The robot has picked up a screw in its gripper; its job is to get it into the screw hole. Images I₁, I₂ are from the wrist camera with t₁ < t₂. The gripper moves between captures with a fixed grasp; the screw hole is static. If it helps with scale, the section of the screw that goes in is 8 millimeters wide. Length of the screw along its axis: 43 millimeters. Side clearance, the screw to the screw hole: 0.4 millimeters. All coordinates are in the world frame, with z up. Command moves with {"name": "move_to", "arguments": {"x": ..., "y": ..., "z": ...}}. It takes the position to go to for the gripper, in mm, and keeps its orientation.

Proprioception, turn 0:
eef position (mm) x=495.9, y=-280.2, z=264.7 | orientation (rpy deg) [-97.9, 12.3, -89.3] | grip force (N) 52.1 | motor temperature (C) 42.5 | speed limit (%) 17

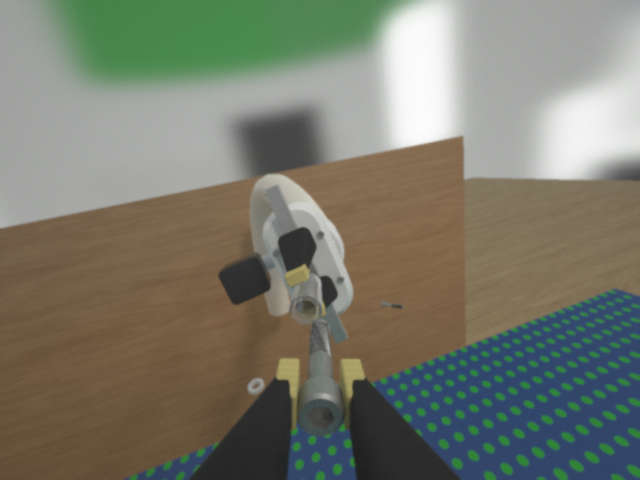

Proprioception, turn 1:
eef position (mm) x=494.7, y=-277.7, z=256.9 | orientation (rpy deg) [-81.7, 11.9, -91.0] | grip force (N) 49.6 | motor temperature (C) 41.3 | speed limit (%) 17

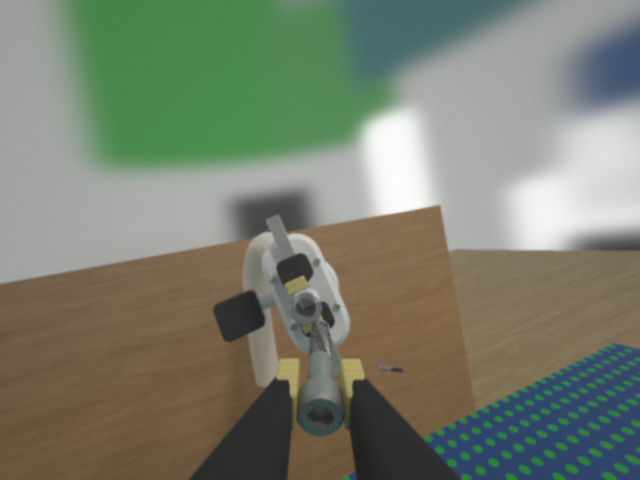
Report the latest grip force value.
49.6 N

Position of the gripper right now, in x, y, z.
x=494.7, y=-277.7, z=256.9
